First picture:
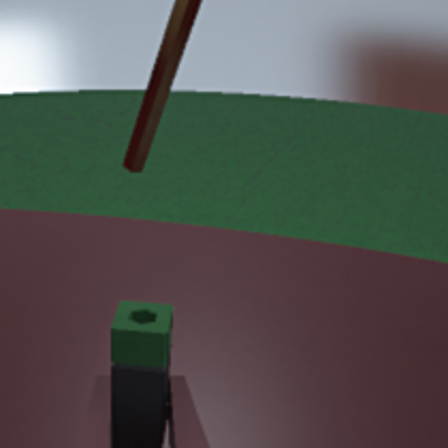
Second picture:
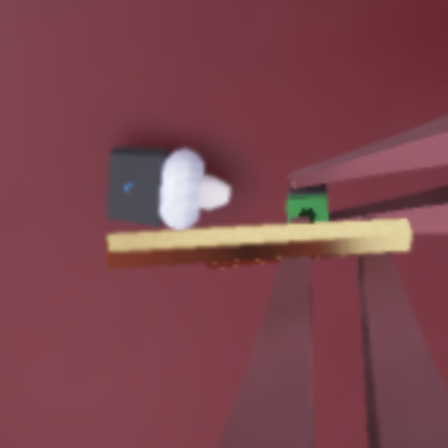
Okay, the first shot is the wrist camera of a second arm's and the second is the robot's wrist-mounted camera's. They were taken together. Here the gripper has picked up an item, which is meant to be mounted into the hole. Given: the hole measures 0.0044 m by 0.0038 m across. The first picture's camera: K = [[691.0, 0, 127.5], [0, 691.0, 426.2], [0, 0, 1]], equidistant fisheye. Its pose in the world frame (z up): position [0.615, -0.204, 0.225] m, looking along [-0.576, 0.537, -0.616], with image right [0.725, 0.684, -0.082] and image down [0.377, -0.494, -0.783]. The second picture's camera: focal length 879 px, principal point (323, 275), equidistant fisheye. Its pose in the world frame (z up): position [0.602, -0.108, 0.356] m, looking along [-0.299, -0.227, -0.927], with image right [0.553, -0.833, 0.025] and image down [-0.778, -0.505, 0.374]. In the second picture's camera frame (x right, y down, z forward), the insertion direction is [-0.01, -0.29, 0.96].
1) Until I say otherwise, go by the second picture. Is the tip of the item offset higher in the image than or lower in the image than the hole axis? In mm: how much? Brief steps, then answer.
Tip at (212, 260), hole at (307, 217)
Gap along the axis ≈ 16.7 mm
Pushed straight in, it lands at (220, 239)
Its miss has a component of 22.0 px down in the image
Scale that way ≈ 4.5 px/mm
Offset = 22.0 / 4.5 = 4.9 mm
Final answer: Lower, 4.9 mm
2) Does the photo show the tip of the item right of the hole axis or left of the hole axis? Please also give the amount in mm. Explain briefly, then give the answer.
Tip at (212, 260), hole at (307, 217)
Gap along the axis ≈ 16.7 mm
Pushed straight in, it lands at (220, 239)
Its miss has a component of 87.2 px left
Scale that way ≈ 4.65 px/mm
Offset = 87.2 / 4.65 = 18.8 mm
Final answer: Left, 18.8 mm
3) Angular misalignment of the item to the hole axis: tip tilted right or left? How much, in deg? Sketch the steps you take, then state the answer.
Tip at (212, 260)
50 mm back along its center line: (288, 249)
If it were straight, that would be at (174, 353)
The difference has a component of 115.1 px right
At about 6.94 px/mm, that's 115.1 / 6.94 = 16.6 mm
Its rear end leans asin(16.6 / 50) = 19° that way, so its tip points left
Final answer: Left, 19°
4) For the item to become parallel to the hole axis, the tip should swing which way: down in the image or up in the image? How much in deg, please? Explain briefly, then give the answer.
Tip at (212, 260)
50 mm back along its center line: (288, 249)
If it were straight, that would be at (174, 353)
The difference has a component of 93.0 px up in the image
At about 6.59 px/mm, that's 93.0 / 6.59 = 14.1 mm
Its rear end leans asin(14.1 / 50) = 16° that way, so its tip points down in the image
Final answer: Up, 16°
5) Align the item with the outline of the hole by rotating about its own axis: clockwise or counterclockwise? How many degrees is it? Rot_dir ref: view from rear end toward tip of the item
Hard to tell from this view: somewhere between 12° clockwise and 23° counterclockwise. A closer look or another angle would help.
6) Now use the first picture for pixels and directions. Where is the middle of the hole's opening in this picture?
(143, 316)
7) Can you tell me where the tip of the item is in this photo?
(133, 166)
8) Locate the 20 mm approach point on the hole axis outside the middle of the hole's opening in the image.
(146, 184)
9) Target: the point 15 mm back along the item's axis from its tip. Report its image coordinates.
(157, 90)
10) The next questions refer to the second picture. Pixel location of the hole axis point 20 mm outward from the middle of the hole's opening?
(306, 240)
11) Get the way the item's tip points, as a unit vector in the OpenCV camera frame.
[-0.34, 0.01, 0.94]
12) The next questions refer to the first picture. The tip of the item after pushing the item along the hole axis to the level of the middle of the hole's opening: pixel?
(131, 260)
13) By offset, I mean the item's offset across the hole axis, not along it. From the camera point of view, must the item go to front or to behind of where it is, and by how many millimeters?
To front, 19.3 mm
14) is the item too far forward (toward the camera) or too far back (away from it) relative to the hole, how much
too far back, 19.3 mm
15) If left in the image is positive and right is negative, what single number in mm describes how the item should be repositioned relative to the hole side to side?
-2.0 mm
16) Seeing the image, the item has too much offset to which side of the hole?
The left
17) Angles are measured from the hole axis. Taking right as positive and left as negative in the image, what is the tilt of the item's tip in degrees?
-13°
